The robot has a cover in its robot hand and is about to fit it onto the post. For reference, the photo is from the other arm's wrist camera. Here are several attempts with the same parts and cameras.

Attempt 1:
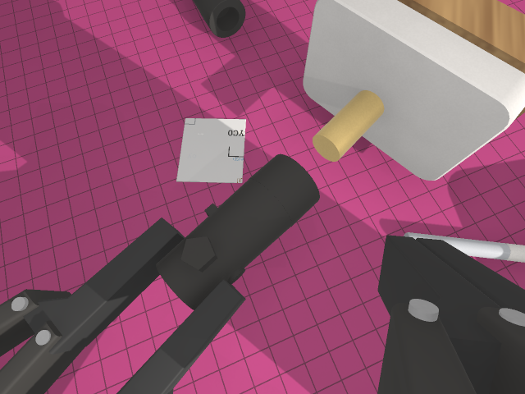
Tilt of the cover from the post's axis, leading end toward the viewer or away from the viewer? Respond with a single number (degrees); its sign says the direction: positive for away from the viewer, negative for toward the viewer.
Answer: 0
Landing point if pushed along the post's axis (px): (326, 148)
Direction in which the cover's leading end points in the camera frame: [0.73, -0.64, 0.24]

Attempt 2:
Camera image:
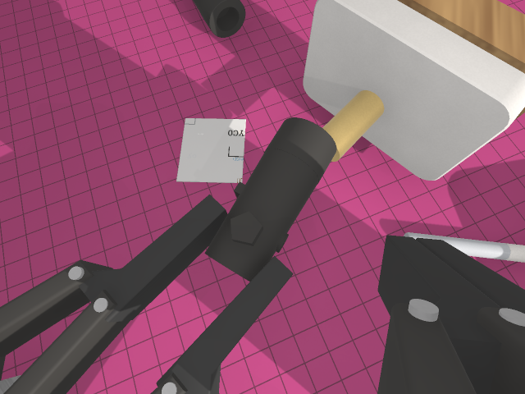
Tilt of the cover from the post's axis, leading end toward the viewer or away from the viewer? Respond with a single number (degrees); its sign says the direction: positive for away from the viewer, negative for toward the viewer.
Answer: 0
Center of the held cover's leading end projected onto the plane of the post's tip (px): (313, 133)
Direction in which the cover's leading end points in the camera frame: [0.51, -0.83, 0.23]

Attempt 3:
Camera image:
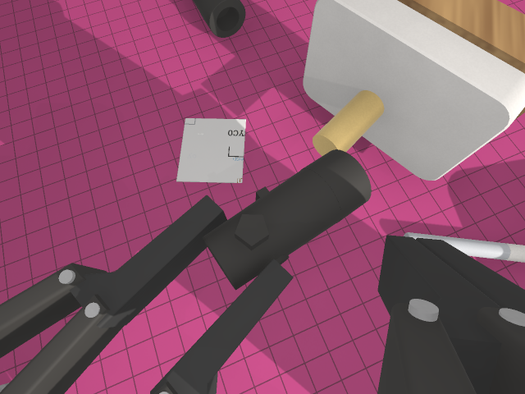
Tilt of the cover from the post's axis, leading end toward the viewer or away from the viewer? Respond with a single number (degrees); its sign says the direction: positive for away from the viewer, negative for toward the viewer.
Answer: 3
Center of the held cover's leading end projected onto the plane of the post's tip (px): (353, 170)
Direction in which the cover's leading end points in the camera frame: [0.81, -0.52, 0.27]

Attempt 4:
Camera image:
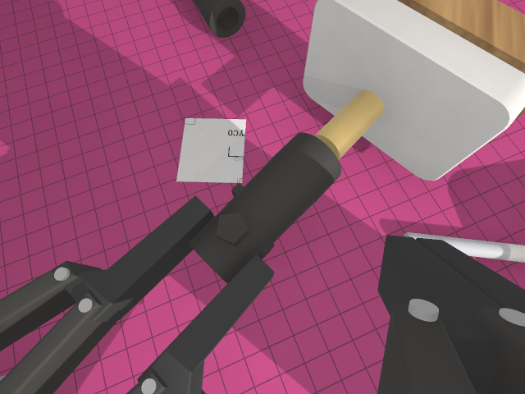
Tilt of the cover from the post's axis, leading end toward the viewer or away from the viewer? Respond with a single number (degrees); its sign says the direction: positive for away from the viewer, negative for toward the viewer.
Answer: 0
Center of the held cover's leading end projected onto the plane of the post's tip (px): (325, 148)
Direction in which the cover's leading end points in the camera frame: [0.69, -0.68, 0.24]

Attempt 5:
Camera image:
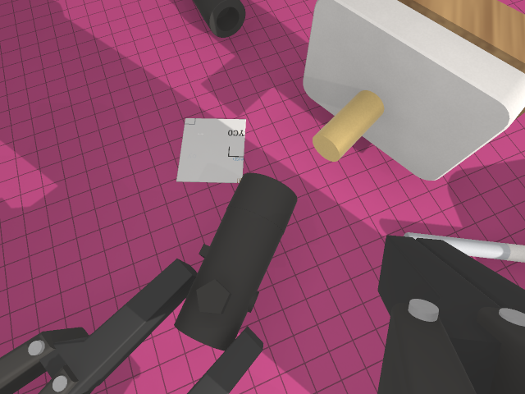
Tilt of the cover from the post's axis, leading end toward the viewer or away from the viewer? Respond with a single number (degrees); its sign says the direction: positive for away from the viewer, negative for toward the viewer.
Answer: 5
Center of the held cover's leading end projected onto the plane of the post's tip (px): (313, 145)
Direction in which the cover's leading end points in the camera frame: [0.40, -0.86, 0.31]
